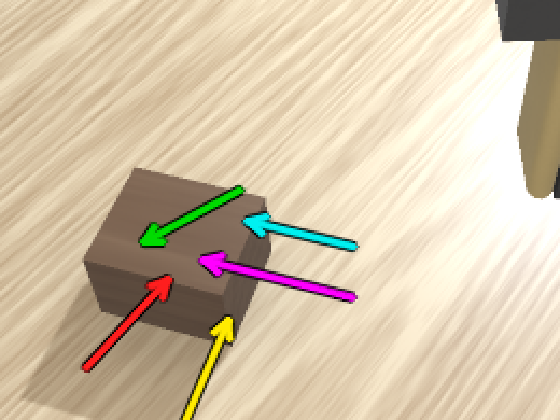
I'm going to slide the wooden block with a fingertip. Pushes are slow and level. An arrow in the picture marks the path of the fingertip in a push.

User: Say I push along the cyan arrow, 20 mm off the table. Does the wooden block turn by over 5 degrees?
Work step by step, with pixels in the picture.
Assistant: The push goes from (353, 246) to (247, 221).
In the picture, it goes mostly left.
The center of mass is at (182, 255). Projected to the push's height, it's at (181, 249).
The push's line passes above the center of mass.
Pushing left, above the center of mass, turns it counterclockwise.
Answer: Yes.
